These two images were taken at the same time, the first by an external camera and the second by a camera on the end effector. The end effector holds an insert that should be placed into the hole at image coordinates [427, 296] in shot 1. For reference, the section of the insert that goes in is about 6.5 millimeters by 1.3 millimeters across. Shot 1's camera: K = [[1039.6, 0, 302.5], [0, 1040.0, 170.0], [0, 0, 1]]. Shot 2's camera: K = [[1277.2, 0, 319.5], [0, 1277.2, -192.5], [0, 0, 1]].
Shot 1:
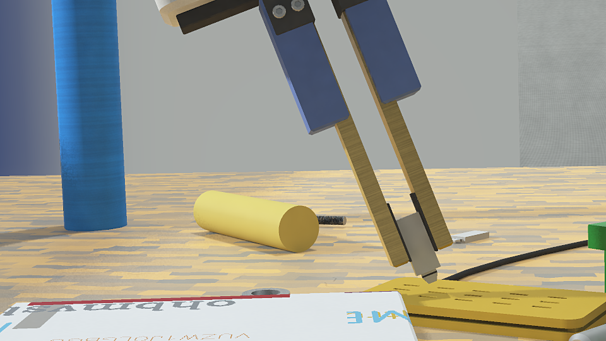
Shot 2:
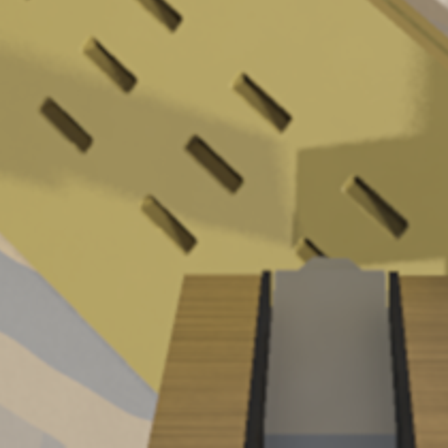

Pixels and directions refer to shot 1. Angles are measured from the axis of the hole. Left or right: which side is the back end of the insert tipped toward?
Left
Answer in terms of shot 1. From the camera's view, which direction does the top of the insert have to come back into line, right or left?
Right
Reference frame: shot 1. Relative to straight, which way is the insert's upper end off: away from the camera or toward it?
Its upper end is off away from the camera.
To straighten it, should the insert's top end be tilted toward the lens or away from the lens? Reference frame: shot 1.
Toward the lens, 5 degrees.
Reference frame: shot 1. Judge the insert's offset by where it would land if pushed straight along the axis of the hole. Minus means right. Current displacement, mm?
-2.3 mm
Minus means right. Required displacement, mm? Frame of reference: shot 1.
2.3 mm
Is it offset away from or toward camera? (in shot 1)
Away
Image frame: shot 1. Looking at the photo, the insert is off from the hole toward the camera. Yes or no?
No
